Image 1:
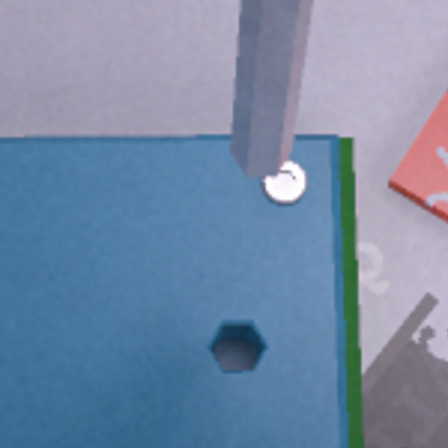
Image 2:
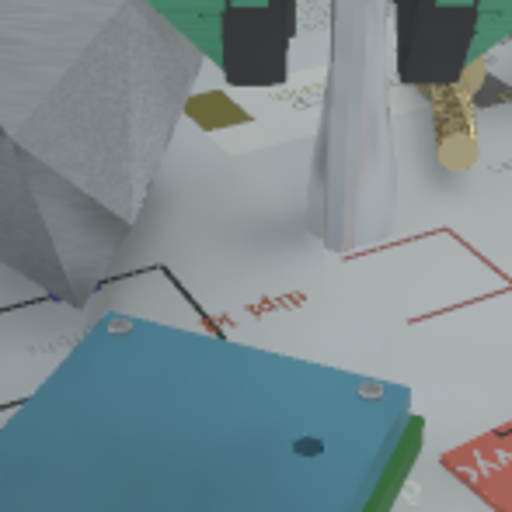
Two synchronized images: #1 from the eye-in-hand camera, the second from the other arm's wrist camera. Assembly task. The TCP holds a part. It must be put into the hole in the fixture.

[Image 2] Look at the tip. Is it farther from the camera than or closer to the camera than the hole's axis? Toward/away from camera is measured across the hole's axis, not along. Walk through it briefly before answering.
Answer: Image 2: tip at (338,246), hole at (308,445)
Image 1: tip at (260,153), hole at (237,346)
Let g be the gap along the axis, d the offset away from image 2's camera, and s the offset to the right in image 2
s ≈ 3.8 mm
In image 2 it looks 29.9 mm out along the axis: 0.75 g + 0.66 d - 0.01 s = 29.9
In image 1 it looks 15.9 mm out along the axis: 0.23 g + 0.85 d + 0.47 s = 15.9
Solving: g = 33.2 mm, d = 7.6 mm
Final answer: farther
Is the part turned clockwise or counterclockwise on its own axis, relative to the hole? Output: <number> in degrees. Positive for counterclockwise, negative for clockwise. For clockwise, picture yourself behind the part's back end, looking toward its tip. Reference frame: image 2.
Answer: 0
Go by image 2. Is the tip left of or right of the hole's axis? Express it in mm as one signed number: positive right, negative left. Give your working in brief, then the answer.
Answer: Tip at (338,246), hole at (308,445)
Gap along the axis ≈ 33.3 mm
Pushed straight in, it lands at (332,416)
Its miss has a component of 23.2 px right
Scale that way ≈ 6.18 px/mm
Offset = 23.2 / 6.18 = 3.8 mm
Final answer: 3.8
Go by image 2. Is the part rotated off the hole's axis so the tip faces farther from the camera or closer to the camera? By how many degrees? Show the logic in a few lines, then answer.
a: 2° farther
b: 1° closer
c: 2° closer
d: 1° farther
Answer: Tip at (338,246)
30 mm back along its center line: (347,58)
If it were straight, that would be at (345,62)
The difference has a component of 3.7 px farther from the camera
At about 3.08 px/mm, that's 3.7 / 3.08 = 1.2 mm
Its back end leans asin(1.2 / 30) = 2° that way, so its tip points closer to the camera
Final answer: c
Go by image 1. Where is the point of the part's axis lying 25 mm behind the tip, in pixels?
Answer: (274,27)
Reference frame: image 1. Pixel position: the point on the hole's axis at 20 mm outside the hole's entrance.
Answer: (245,292)
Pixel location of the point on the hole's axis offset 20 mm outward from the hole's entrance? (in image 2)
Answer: (310,345)
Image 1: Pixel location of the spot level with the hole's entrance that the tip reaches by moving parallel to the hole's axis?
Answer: (246,262)
